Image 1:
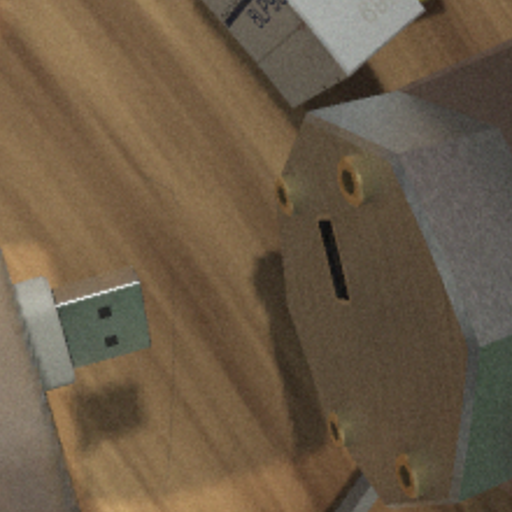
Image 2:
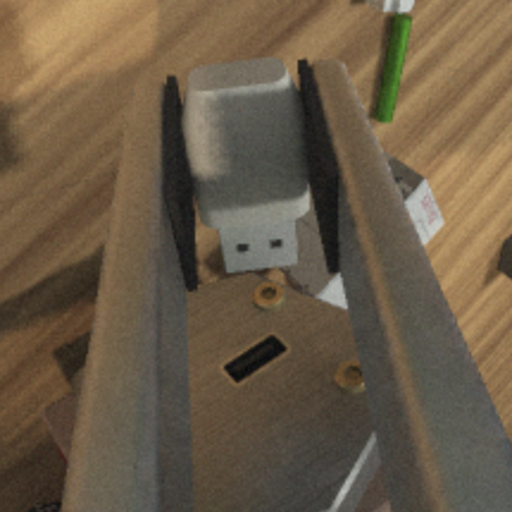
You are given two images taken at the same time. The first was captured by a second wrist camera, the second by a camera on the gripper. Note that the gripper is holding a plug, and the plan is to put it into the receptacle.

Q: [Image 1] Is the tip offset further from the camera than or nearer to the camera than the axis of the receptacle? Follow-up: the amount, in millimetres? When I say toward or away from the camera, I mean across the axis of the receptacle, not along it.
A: nearer, 4 mm
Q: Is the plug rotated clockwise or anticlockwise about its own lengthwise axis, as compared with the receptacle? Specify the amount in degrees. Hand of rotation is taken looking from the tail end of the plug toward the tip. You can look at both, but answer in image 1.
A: clockwise, 32°
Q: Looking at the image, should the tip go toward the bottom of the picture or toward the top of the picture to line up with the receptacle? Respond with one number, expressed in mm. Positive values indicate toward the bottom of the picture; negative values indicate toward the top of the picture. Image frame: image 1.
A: 1
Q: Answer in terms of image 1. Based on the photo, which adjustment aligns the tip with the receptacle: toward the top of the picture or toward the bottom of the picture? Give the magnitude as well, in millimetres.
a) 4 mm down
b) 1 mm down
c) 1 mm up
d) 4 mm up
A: b
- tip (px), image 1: (142, 306)
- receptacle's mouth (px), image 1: (333, 259)
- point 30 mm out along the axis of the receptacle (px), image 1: (155, 312)
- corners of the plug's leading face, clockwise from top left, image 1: (131, 264), (140, 281), (152, 347), (144, 329)
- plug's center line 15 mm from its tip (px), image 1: (42, 335)
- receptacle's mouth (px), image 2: (255, 358)
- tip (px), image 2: (261, 259)
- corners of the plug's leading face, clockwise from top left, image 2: (224, 254), (295, 244), (299, 264), (225, 274)
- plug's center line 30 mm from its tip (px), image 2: (241, 112)
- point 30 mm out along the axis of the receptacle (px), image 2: (238, 259)
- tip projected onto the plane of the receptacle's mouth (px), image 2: (275, 366)
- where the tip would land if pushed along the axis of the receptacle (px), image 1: (342, 247)
